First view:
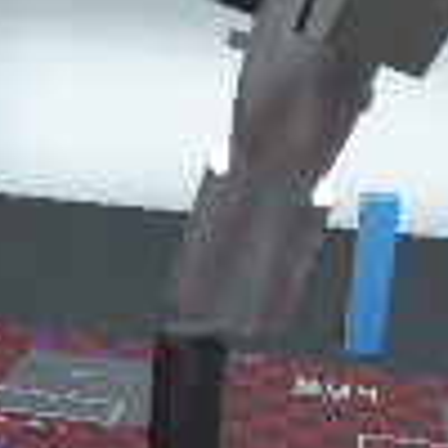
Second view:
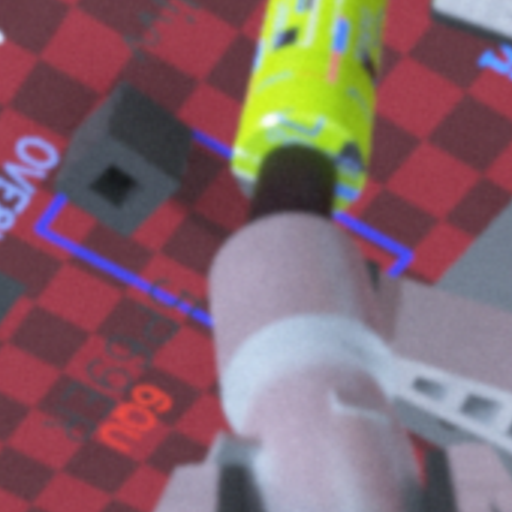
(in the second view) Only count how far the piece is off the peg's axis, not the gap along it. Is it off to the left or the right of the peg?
right
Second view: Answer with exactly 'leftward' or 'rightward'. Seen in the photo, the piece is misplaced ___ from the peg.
rightward
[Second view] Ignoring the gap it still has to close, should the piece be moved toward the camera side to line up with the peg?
No
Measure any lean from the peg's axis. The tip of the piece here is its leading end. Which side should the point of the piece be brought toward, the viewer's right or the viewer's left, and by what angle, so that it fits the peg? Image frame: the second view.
The viewer's right, 12°
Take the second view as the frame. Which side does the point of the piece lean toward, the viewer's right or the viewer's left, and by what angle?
The viewer's left, 12°
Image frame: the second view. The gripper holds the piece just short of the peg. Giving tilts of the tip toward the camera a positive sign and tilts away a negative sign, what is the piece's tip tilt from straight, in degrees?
-9°
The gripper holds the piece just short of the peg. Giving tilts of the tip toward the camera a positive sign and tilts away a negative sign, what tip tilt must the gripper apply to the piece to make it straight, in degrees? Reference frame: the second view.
+9°
